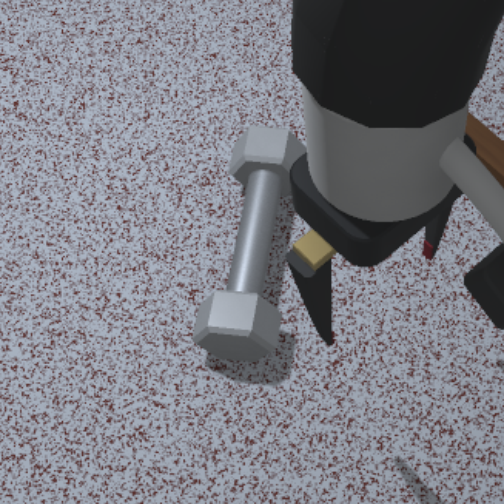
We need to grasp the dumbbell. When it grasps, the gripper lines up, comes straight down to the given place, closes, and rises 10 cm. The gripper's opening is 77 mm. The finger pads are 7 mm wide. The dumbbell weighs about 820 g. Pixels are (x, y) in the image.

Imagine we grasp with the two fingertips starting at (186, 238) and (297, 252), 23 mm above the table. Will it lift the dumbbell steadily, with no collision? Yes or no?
Yes
